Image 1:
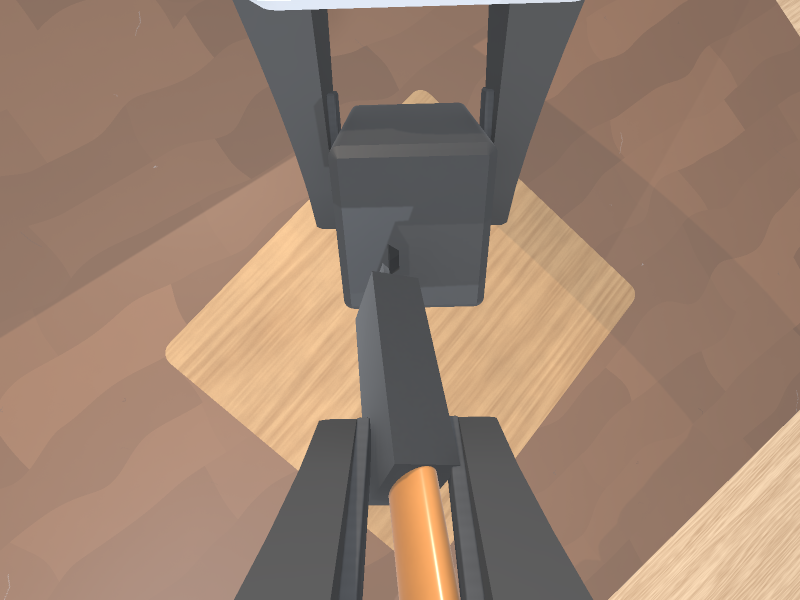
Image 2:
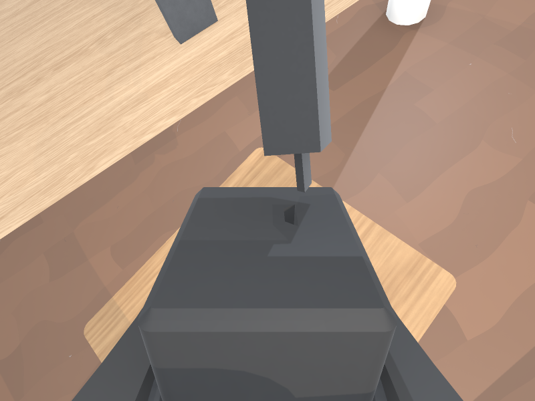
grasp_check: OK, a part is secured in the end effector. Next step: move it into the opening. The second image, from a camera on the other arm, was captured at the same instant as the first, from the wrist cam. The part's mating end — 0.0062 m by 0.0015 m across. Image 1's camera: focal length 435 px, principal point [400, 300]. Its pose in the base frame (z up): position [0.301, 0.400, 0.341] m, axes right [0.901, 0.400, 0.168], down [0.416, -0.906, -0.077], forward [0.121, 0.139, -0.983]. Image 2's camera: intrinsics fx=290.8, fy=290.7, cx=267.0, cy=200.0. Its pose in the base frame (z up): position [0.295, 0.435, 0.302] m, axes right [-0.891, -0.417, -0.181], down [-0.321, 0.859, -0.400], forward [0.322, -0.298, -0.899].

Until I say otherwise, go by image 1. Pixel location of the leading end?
[382, 274]
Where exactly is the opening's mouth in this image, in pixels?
[393, 260]
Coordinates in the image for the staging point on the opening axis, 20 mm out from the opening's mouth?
[392, 315]
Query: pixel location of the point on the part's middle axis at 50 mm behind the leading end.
[421, 554]
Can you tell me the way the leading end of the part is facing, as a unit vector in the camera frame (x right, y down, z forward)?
[-0.12, -0.70, 0.70]
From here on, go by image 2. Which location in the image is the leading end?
[304, 187]
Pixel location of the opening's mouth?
[290, 214]
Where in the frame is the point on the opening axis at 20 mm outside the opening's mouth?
[295, 100]
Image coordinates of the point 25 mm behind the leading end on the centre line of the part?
[290, 27]
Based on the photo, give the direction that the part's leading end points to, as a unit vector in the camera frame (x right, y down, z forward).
[0.12, 0.95, 0.28]
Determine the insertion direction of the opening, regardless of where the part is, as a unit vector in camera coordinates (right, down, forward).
[0.00, 0.88, 0.48]
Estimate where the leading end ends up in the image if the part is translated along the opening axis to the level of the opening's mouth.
[302, 213]
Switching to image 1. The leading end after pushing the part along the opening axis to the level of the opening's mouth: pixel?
[383, 262]
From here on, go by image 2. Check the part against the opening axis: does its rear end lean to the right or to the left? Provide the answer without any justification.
Left
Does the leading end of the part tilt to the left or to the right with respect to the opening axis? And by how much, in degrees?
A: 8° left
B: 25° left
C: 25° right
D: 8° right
D
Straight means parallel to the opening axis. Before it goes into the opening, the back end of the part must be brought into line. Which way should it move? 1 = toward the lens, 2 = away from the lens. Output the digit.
1
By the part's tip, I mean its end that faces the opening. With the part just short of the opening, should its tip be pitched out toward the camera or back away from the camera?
Back away from the camera
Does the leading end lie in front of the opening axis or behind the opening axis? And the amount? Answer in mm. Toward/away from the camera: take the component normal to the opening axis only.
Behind, 0.8 mm
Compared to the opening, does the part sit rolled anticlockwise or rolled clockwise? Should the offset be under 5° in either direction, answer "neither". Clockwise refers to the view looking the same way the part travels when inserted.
Clockwise
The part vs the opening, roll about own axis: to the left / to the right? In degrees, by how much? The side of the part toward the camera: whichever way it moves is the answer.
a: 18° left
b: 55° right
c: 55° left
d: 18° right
a
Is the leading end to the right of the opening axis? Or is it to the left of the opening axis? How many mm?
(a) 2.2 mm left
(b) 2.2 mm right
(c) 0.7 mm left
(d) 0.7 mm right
b
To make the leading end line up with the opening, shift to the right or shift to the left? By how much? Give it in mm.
Left, 2.2 mm
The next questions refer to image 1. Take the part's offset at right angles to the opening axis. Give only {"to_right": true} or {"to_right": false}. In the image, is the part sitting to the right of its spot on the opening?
{"to_right": false}
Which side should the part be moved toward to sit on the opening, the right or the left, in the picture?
right
